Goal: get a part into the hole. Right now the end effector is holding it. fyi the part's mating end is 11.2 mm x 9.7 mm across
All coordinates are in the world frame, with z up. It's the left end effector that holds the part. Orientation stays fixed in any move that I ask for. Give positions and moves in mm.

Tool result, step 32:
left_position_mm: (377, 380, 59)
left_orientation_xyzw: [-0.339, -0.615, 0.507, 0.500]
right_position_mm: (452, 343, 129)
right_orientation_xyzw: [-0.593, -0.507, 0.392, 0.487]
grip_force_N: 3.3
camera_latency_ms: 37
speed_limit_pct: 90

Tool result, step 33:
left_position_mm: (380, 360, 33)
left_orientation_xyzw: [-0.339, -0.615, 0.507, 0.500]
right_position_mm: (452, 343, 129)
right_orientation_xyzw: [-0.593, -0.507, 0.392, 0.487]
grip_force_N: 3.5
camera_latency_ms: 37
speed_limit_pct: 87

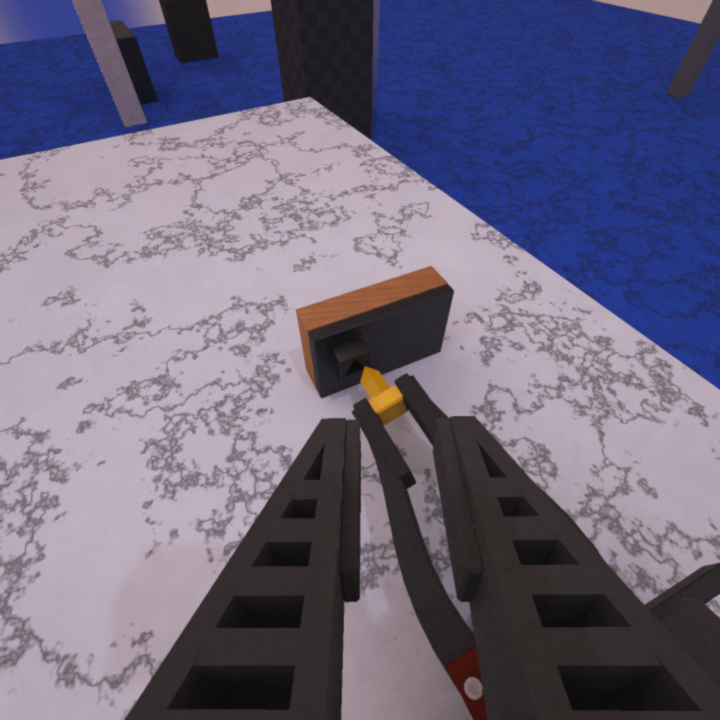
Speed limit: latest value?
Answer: 87%
